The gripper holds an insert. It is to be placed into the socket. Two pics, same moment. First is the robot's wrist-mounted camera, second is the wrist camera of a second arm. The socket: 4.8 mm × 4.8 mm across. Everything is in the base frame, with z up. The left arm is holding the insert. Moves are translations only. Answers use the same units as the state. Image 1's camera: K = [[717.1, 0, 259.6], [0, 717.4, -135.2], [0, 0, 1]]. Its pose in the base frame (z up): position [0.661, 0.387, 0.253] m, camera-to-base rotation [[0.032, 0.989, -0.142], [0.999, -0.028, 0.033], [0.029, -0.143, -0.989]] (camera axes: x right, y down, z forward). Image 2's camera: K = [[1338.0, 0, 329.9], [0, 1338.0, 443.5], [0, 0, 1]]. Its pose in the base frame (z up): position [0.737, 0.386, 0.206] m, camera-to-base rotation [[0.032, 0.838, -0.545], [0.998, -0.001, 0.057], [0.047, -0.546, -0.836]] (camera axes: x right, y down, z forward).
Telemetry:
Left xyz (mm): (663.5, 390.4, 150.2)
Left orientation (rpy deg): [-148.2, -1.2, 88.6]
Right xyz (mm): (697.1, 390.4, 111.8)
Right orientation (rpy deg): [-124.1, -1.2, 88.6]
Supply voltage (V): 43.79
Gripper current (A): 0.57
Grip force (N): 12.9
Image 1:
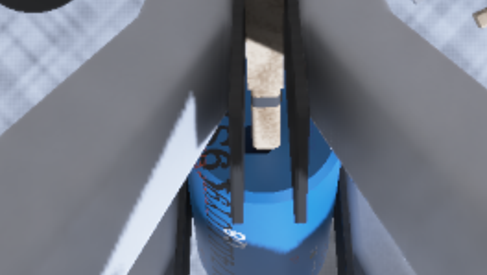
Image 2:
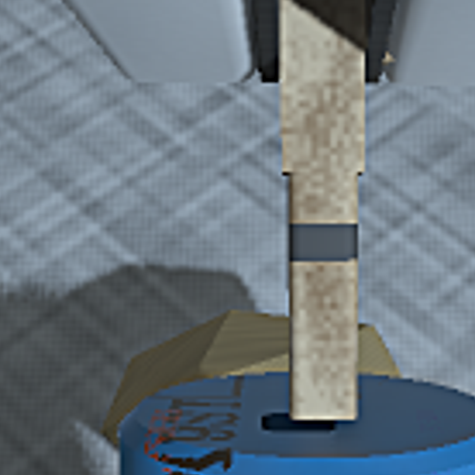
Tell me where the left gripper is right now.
(663.5, 390.4, 150.2)

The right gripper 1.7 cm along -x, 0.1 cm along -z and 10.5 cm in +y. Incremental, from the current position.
(-17.0, 105.0, -1.0)
